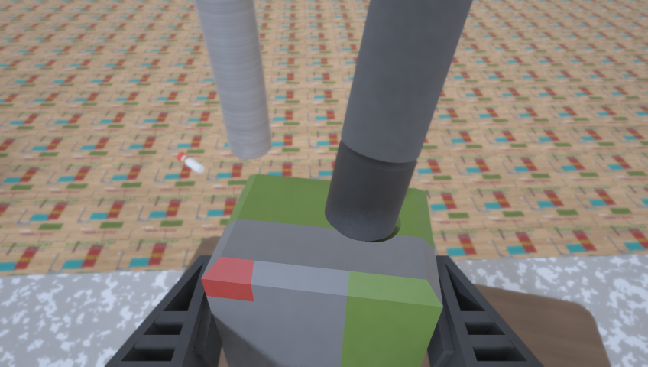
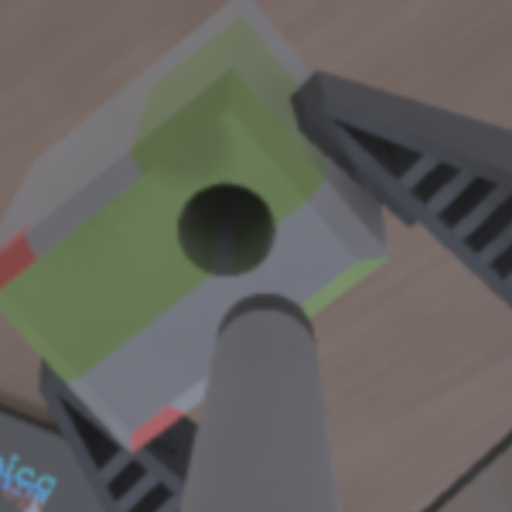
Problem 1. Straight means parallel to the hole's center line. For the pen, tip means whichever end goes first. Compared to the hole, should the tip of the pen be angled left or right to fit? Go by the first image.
Right.
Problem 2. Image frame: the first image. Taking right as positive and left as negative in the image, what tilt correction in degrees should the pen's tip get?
8°
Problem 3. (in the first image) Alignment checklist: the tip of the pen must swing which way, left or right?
right
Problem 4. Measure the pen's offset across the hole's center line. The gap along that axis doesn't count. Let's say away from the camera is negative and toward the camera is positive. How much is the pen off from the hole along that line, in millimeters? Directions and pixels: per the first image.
+8.9 mm
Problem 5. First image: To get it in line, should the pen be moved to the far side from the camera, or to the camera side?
To the far side from the camera, 8.9 mm.
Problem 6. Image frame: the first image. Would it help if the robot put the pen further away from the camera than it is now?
Yes
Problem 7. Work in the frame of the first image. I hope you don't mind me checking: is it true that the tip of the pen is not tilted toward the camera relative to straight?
No
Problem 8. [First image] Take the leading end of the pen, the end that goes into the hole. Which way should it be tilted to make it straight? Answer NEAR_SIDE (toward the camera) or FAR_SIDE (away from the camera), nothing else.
FAR_SIDE
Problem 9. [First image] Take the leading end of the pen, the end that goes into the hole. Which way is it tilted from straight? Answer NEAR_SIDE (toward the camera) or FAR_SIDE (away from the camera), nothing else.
NEAR_SIDE
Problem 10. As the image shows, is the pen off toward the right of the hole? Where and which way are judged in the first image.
No
